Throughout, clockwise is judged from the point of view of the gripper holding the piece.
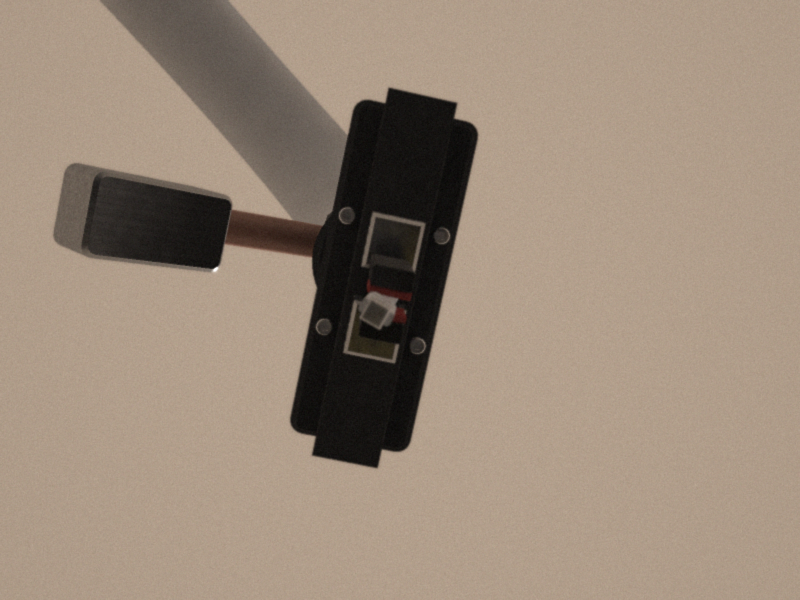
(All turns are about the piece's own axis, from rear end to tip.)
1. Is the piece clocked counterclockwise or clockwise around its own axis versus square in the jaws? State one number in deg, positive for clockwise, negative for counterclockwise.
-17

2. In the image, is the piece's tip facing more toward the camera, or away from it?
Toward
